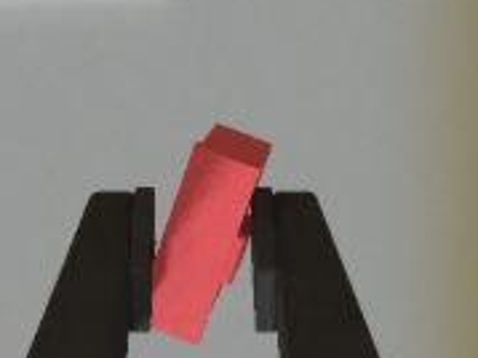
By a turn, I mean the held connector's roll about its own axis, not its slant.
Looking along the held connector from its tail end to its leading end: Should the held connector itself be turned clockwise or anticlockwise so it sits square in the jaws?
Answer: anticlockwise
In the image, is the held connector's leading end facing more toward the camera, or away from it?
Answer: away
